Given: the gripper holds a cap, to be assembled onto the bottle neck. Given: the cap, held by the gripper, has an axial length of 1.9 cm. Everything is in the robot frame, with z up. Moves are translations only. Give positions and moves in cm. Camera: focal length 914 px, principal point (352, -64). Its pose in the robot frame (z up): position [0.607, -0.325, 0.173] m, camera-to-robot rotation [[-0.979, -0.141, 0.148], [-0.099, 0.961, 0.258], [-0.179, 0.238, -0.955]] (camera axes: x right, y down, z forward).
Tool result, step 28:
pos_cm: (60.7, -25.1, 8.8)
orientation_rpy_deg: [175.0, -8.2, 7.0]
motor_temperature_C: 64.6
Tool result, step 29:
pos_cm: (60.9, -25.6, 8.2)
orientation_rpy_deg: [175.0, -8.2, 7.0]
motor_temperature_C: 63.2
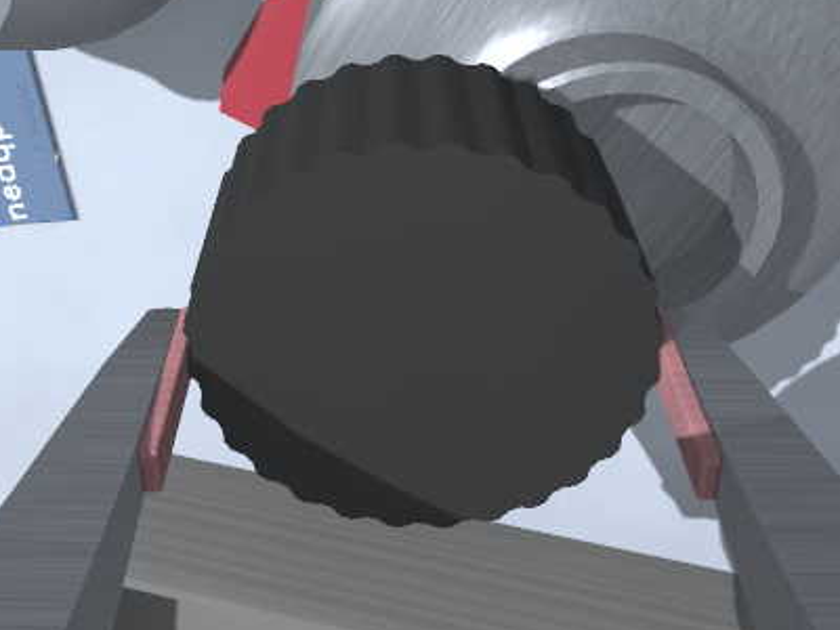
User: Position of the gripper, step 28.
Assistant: (60.7, -25.1, 8.8)
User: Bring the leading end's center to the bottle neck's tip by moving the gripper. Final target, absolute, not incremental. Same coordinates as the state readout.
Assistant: (58.4, -25.9, 7.3)
